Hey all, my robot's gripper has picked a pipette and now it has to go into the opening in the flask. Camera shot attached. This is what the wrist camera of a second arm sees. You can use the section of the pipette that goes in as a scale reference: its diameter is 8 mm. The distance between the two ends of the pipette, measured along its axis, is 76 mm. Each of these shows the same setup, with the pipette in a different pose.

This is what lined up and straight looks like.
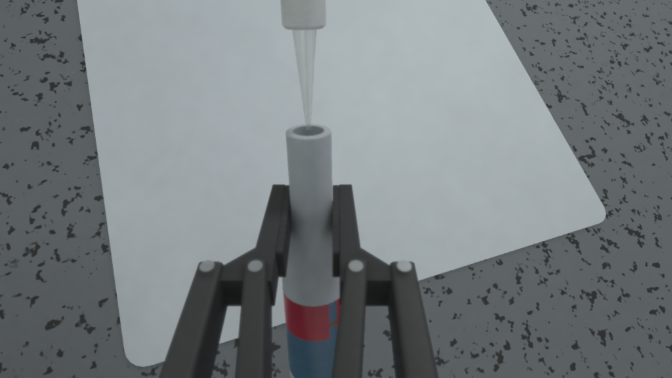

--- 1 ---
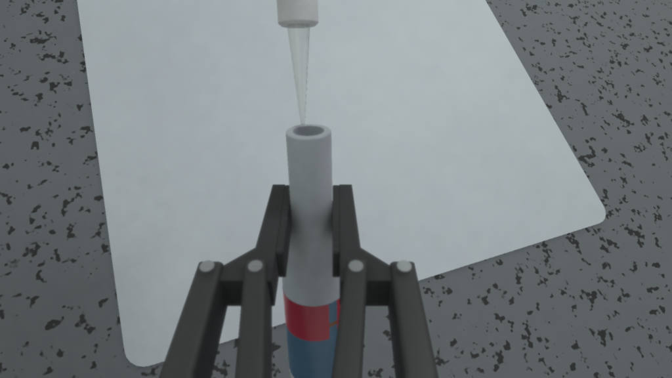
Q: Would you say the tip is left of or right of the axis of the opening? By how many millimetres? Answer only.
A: Left, 1.9 mm
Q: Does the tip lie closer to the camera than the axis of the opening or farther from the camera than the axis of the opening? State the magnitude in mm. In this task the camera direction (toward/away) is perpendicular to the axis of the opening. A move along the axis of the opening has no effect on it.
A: Farther, 4.8 mm
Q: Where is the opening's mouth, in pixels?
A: (308, 130)
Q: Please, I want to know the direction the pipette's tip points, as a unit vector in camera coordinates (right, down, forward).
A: [0.03, 0.97, 0.24]

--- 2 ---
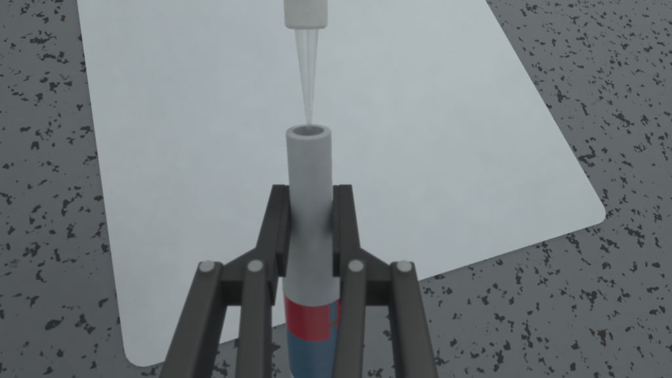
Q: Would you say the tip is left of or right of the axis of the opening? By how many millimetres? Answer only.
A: Right, 0.3 mm
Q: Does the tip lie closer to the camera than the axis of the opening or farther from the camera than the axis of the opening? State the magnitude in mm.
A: Farther, 1.8 mm
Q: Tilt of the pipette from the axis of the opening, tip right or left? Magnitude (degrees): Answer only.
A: Left, 1°
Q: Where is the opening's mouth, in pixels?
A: (308, 130)
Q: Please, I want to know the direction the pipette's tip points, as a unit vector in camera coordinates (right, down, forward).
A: [0.00, 0.91, 0.42]

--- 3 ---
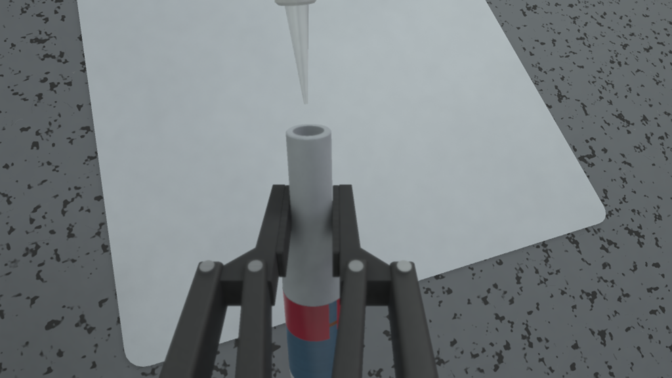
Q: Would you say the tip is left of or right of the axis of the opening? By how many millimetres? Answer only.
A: Left, 0.5 mm
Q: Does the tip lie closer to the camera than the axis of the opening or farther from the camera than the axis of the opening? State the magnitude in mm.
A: Farther, 9.0 mm
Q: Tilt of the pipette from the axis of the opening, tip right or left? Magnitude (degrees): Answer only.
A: Right, 3°
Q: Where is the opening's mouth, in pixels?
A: (308, 130)
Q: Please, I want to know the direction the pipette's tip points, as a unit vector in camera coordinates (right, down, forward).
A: [0.06, 0.87, 0.49]

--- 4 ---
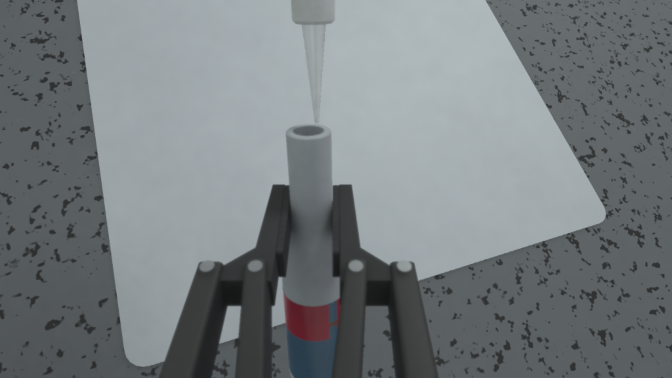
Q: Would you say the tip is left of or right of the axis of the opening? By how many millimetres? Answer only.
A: Right, 3.1 mm
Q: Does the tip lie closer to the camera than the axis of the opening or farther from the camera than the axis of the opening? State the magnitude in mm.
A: Farther, 3.8 mm
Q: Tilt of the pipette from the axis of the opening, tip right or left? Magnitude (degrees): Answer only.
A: 0°
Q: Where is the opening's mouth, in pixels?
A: (308, 130)
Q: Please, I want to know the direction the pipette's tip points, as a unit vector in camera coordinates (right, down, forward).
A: [0.01, 0.89, 0.45]

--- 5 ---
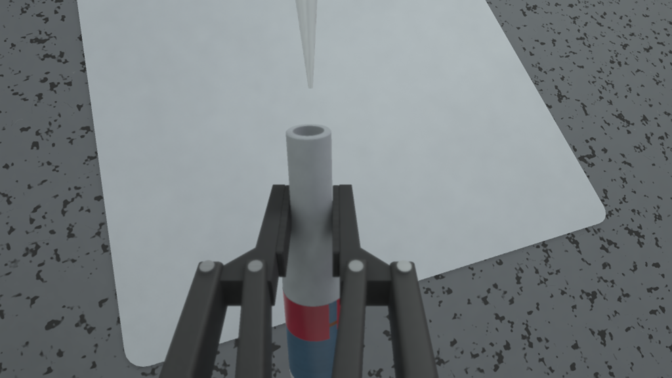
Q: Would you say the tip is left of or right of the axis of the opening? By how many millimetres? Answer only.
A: Right, 1.3 mm
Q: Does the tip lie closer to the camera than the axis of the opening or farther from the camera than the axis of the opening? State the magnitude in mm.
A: Closer, 1.9 mm
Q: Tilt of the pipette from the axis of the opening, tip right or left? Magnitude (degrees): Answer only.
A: Right, 1°
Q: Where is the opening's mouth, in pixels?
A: (308, 130)
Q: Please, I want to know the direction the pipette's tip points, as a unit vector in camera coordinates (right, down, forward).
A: [0.02, 0.87, 0.50]

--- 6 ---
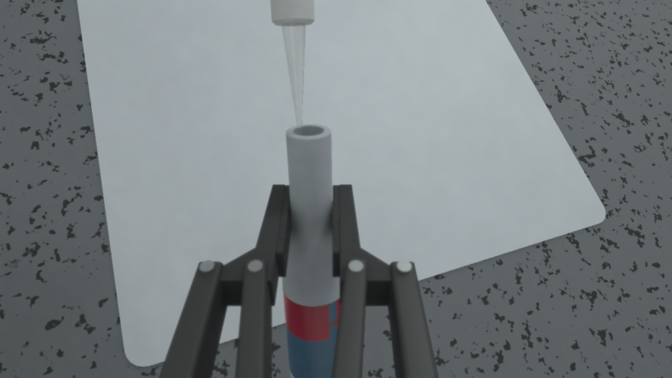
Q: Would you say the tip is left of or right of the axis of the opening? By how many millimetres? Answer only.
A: Left, 3.1 mm
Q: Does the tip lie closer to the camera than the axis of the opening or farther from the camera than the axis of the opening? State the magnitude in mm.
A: Closer, 2.4 mm
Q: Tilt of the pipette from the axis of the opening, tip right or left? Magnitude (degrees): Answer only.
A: Right, 1°
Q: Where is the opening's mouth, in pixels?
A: (308, 130)
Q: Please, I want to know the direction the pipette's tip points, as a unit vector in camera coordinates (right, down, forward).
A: [0.03, 0.96, 0.27]

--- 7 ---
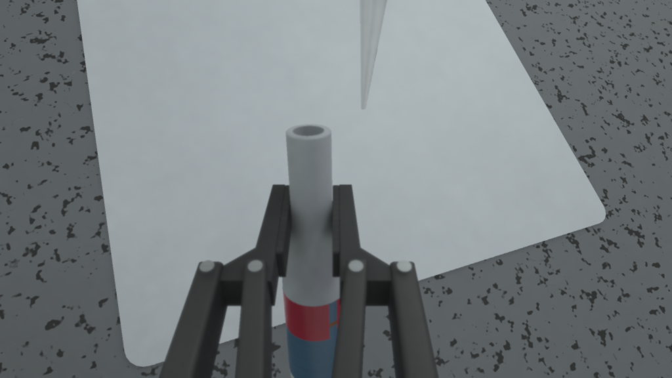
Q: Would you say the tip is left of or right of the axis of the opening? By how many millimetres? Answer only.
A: Right, 18.8 mm
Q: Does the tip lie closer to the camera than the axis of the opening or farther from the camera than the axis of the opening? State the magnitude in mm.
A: Closer, 8.3 mm
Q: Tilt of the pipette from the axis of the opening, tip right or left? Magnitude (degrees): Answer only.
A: Left, 4°
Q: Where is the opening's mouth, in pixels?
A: (308, 130)
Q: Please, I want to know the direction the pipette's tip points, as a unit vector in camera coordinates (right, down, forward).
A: [-0.05, 0.84, 0.53]
